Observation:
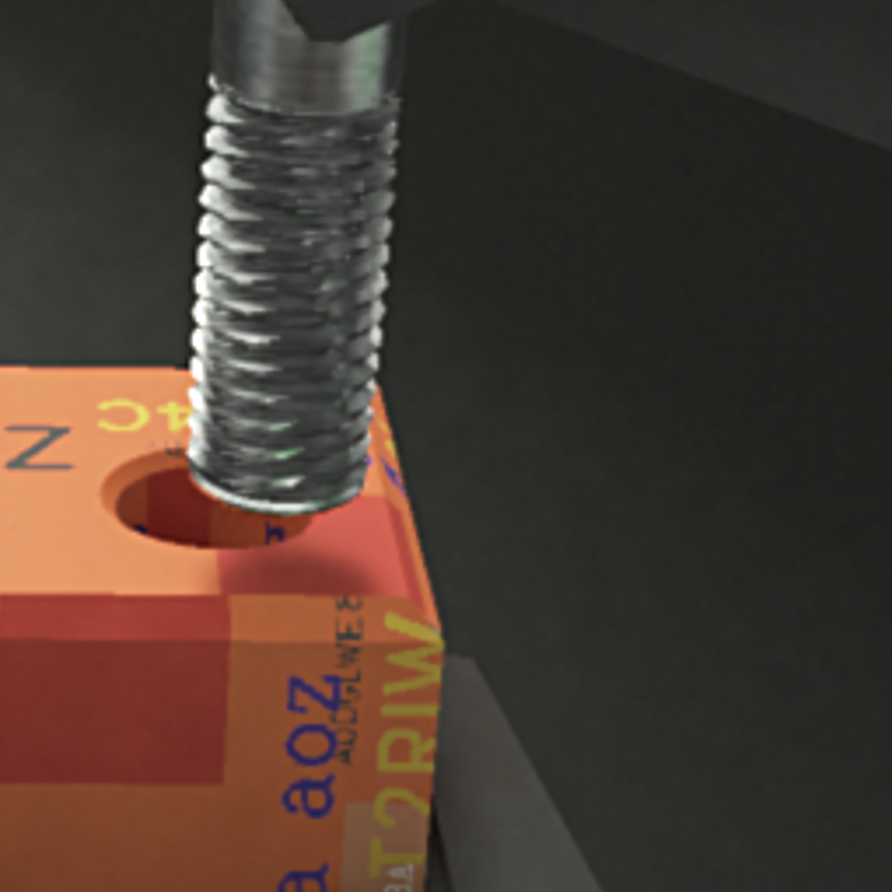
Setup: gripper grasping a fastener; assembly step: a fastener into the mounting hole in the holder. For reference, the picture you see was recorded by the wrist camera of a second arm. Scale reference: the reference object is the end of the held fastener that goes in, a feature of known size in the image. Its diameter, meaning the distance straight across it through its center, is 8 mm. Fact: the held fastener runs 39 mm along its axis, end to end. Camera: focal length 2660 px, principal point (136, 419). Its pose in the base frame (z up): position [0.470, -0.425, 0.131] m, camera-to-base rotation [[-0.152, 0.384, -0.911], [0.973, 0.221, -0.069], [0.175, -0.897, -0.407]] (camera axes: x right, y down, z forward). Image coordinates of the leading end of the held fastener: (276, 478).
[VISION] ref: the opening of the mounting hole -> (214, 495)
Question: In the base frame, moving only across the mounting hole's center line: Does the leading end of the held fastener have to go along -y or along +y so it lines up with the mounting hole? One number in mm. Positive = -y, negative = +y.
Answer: 3.2
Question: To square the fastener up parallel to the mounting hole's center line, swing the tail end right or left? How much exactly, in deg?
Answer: 1° left
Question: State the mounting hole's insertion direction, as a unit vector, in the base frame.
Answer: [-0.04, 0.15, -0.99]
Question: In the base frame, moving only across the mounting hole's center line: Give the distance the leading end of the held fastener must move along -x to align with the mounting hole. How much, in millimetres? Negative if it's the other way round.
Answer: 4.7
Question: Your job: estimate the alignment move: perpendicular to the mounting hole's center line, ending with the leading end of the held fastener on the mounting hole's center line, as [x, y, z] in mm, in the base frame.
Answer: [-4.7, -3.2, -0.3]
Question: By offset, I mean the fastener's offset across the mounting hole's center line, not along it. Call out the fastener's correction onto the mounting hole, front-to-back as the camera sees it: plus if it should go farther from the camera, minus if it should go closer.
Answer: +5.0 mm
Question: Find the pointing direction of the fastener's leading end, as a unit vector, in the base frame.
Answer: [-0.05, 0.13, -0.99]
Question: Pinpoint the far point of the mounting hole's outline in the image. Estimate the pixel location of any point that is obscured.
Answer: (217, 452)
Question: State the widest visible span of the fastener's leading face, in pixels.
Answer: 177
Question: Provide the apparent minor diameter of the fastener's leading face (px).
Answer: 80
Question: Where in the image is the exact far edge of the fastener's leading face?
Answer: (277, 439)
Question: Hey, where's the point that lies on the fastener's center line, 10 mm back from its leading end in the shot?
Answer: (292, 265)
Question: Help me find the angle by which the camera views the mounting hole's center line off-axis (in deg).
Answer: 63
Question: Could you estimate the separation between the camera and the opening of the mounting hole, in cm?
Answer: 12.2 cm
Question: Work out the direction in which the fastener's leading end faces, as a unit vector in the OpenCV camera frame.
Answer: [-0.04, 0.90, 0.44]
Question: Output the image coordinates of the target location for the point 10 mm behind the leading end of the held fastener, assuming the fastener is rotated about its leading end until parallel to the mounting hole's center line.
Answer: (287, 263)
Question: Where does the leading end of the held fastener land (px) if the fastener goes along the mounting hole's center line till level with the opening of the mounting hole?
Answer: (273, 549)
